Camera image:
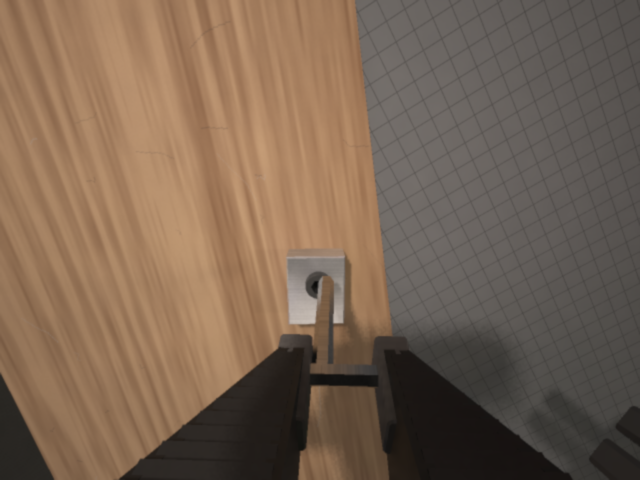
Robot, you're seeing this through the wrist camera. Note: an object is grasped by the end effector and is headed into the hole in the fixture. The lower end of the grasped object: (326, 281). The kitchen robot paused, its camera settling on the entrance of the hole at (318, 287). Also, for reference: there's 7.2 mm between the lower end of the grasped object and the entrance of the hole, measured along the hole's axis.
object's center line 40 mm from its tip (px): (322, 361)
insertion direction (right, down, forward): [-0.04, -0.23, 0.97]
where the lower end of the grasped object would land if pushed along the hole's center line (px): (325, 274)
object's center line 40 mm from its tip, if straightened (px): (331, 333)
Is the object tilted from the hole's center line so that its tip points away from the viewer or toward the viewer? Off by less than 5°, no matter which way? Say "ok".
toward
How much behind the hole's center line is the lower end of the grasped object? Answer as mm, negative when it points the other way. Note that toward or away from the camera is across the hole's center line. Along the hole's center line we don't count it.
-5.6
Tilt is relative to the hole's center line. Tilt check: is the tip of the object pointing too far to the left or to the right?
right
